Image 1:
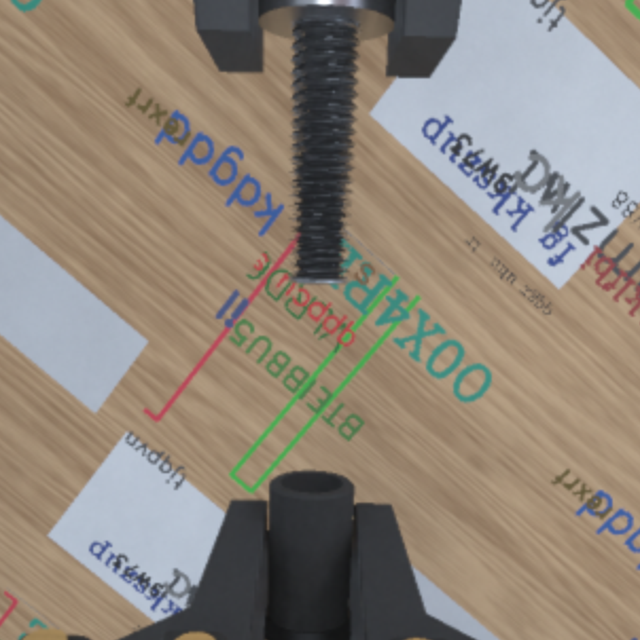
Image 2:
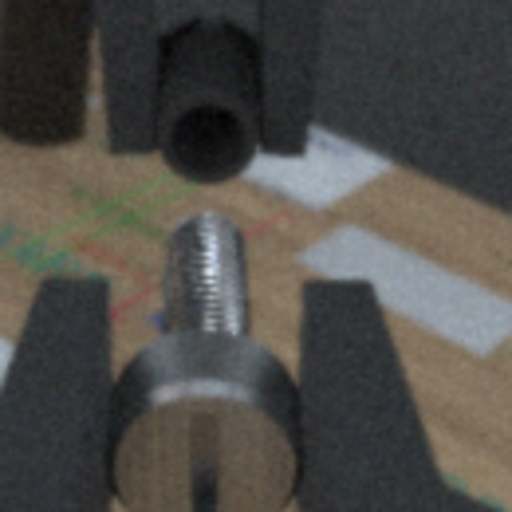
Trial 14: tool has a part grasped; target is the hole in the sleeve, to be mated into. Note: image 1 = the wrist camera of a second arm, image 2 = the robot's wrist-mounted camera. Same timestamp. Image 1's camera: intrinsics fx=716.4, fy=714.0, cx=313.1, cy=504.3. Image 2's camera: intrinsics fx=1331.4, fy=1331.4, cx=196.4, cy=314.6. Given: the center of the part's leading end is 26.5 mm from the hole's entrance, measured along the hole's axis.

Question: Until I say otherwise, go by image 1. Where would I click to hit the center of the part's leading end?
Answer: (318, 282)

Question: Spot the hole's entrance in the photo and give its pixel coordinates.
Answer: (311, 482)

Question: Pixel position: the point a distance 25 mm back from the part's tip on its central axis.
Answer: (325, 51)

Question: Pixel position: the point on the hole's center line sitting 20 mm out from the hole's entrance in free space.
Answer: (316, 335)

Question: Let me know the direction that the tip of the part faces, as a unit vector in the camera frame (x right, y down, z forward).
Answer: [-0.03, 0.94, 0.35]

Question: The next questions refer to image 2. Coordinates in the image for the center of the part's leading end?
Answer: (206, 246)

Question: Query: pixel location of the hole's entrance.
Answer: (208, 139)

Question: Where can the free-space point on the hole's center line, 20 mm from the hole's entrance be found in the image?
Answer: (207, 218)

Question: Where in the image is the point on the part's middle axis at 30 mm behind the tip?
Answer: (205, 426)

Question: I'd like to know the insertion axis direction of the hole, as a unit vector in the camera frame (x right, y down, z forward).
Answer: [0.01, -0.52, 0.86]

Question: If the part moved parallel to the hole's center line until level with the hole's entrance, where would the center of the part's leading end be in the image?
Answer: (207, 137)

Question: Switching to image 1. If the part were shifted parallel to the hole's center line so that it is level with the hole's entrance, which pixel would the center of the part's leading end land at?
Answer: (312, 483)

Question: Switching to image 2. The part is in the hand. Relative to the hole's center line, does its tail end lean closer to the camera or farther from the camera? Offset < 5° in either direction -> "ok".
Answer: ok
